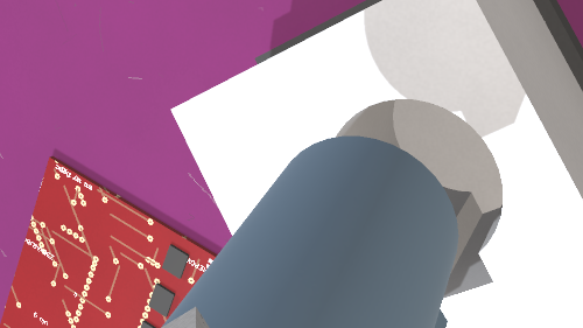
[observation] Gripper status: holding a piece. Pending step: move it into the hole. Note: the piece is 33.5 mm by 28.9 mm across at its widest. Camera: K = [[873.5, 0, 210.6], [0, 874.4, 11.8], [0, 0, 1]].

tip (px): (363, 221)
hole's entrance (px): (410, 186)
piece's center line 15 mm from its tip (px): (337, 271)
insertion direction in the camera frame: [0.45, -0.13, 0.88]
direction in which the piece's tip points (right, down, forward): [0.40, -0.25, 0.88]
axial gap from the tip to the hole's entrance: 29.0 mm
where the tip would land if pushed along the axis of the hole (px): (410, 168)
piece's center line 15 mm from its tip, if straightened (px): (331, 258)
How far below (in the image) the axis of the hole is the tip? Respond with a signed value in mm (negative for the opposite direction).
-3.5
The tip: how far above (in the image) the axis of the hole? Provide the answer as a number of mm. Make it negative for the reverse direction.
+3.5
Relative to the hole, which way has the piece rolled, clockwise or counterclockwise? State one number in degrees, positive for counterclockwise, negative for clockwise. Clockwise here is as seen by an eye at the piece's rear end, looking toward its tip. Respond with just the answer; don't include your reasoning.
+1.3
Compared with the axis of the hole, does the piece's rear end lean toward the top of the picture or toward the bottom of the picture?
down
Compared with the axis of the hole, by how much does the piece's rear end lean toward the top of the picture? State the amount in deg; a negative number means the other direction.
-7.2
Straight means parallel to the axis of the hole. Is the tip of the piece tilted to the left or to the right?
The tip is tilted to the left.
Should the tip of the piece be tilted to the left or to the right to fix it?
The tip should be tilted to the right.
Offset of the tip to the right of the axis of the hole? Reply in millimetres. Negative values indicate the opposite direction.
-0.2
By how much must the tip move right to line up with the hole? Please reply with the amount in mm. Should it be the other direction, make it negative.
+0.2
